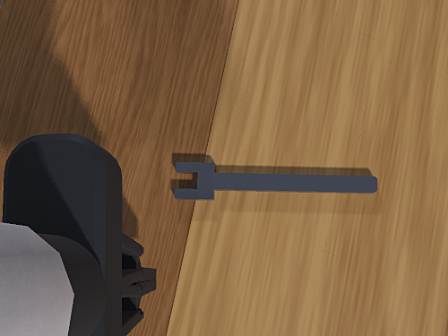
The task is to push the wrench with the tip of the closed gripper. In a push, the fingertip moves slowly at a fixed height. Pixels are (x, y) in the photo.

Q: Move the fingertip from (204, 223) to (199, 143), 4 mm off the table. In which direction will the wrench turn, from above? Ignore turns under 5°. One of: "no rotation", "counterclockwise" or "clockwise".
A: clockwise
